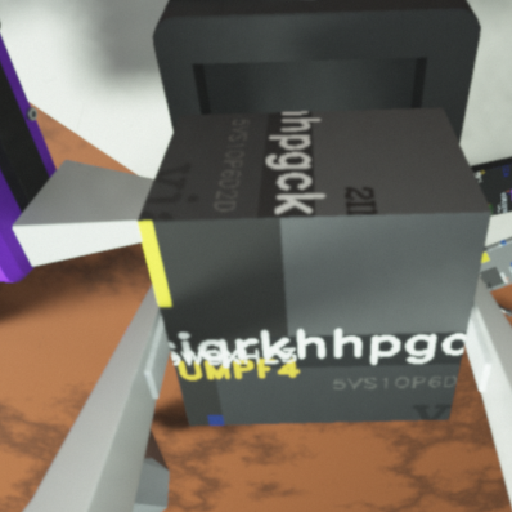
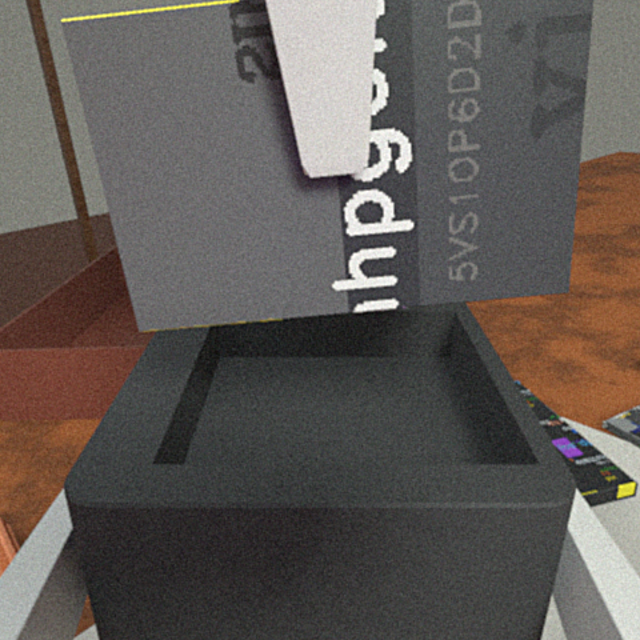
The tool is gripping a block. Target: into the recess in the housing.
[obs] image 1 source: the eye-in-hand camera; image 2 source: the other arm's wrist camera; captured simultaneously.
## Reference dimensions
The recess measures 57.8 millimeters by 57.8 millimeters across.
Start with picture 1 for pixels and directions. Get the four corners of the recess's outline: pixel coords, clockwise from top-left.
(192, 64), (427, 57), (406, 226), (221, 231)
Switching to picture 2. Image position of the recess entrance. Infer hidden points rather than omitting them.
(339, 369)
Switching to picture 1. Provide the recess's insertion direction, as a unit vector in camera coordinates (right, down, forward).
[-0.01, -0.65, 0.76]
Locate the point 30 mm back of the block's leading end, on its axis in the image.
(316, 307)
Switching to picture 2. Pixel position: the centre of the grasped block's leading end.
(343, 249)
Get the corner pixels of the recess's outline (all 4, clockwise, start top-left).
(216, 311), (455, 311), (540, 464), (152, 464)
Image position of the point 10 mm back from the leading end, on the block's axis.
(338, 193)
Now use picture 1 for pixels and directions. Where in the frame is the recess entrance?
(312, 155)
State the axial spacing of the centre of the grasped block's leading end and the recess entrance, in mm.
24.3 mm
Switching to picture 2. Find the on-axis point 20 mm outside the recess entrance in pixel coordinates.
(341, 272)
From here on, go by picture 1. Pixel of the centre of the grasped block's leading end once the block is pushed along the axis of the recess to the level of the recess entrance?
(312, 155)
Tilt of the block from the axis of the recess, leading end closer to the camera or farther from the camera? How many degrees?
farther, 5.7 degrees
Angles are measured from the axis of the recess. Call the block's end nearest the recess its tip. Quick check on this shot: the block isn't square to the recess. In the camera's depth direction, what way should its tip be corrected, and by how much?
Toward the camera, 5.7°
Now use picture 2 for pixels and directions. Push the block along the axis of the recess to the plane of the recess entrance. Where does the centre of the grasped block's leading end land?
(340, 369)
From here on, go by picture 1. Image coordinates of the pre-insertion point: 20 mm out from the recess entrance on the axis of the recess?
(313, 203)
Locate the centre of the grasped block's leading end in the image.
(313, 215)
